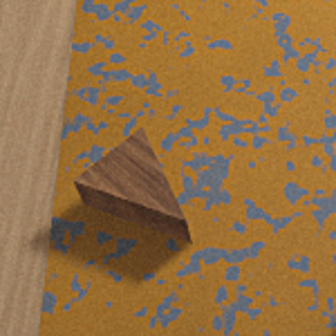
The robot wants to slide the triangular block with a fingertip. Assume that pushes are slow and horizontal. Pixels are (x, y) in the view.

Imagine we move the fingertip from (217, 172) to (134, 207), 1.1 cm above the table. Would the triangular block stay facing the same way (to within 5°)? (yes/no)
no
